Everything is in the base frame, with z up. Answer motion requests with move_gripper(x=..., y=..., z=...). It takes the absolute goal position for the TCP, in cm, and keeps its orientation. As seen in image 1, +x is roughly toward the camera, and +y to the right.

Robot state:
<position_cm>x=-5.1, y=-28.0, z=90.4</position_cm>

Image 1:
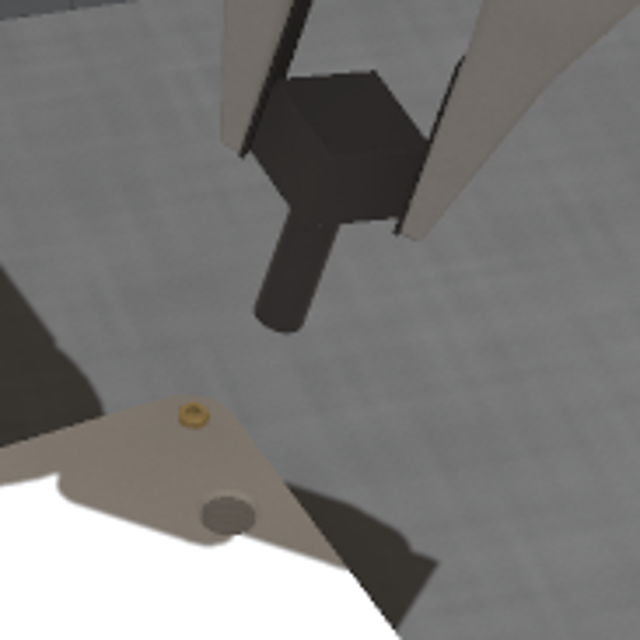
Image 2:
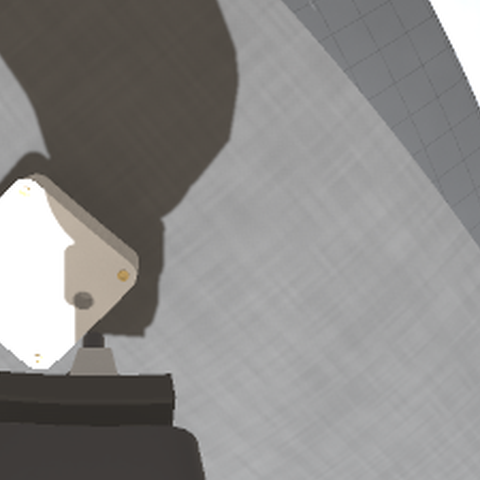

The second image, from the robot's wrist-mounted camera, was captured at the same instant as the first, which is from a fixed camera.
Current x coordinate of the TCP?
-5.1 cm
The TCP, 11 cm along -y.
move_gripper(x=-5.1, y=-39.0, z=90.4)
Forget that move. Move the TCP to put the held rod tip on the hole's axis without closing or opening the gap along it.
move_gripper(x=-4.5, y=-28.6, z=90.4)
